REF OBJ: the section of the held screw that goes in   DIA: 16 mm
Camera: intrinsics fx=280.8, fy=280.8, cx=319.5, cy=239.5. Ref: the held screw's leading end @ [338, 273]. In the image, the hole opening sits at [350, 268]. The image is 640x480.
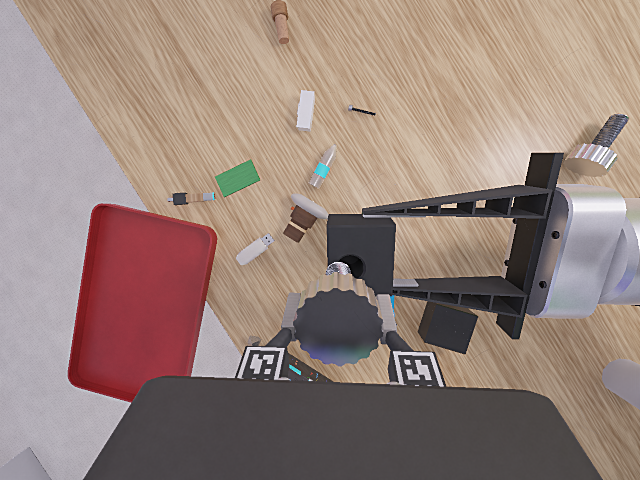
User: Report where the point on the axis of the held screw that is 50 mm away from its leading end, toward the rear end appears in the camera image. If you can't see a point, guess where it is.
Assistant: [337, 318]
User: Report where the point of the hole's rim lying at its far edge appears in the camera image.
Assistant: [350, 281]
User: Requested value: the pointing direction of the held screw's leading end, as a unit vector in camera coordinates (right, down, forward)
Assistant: [0.07, -0.29, 0.95]
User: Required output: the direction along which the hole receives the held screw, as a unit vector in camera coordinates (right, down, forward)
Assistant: [0.07, -0.29, 0.95]
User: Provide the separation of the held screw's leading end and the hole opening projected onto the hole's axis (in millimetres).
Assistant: 6 mm
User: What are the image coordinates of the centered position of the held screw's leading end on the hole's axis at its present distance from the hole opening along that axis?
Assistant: [350, 272]
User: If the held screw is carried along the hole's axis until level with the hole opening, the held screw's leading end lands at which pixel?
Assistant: [338, 269]
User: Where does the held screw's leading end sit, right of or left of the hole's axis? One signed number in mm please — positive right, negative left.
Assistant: -8
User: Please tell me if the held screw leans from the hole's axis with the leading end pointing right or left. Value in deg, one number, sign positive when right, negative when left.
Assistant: 0
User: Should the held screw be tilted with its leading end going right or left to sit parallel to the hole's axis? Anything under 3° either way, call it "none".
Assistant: none
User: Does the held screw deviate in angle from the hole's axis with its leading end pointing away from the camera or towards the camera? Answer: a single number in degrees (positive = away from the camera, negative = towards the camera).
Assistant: 0
